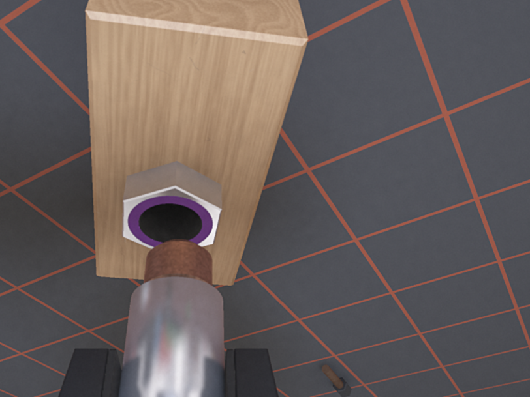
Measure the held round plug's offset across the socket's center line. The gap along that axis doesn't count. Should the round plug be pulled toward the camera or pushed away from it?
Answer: pushed

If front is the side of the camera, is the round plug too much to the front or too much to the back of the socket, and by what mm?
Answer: Too much to the front, 1.5 mm.

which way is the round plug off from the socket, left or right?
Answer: right

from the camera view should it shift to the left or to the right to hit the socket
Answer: to the left

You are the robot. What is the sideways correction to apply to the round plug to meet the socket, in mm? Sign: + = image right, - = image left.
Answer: -2.9 mm
